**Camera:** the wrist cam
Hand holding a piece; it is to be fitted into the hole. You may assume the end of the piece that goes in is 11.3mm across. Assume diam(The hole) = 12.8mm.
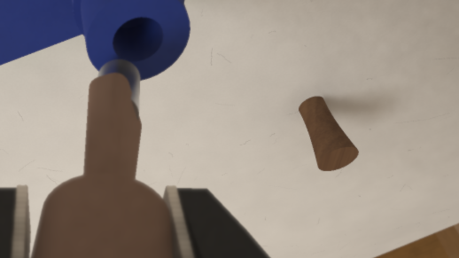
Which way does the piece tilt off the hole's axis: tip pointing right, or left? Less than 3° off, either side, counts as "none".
right
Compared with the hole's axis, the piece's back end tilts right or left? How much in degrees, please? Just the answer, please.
left, 7.7°
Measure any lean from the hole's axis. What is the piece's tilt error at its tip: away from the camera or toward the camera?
The tip is off by 14.4° away from the camera.
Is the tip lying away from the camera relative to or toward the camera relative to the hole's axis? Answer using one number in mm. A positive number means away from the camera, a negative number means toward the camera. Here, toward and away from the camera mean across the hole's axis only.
7.1
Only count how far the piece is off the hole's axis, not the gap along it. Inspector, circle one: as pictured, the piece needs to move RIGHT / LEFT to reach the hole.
Right
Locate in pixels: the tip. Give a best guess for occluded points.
[118, 78]
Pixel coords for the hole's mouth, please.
[137, 40]
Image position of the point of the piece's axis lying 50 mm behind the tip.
[106, 213]
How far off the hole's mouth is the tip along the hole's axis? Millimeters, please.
3.6 mm
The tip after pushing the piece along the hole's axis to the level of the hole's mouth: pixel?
[117, 69]
